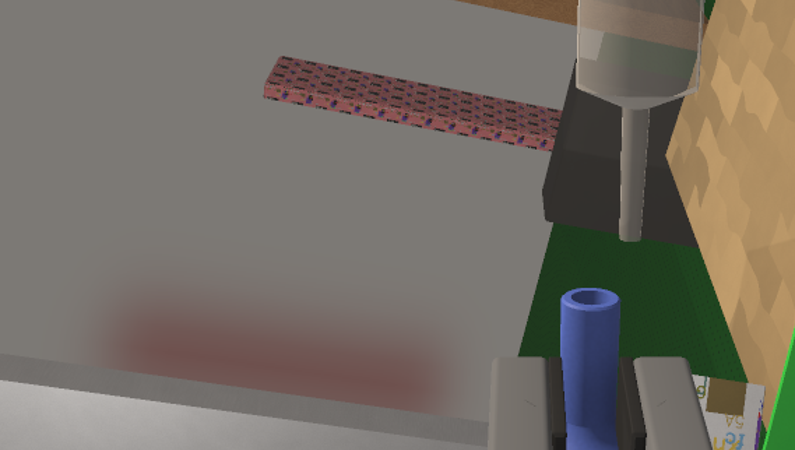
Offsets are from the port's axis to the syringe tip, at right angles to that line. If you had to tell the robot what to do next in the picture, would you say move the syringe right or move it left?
I'd say move it left.
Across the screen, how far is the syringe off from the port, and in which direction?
6.1 mm to the right
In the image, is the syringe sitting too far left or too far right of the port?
Right
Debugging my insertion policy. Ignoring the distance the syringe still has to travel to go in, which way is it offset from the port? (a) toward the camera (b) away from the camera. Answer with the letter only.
a
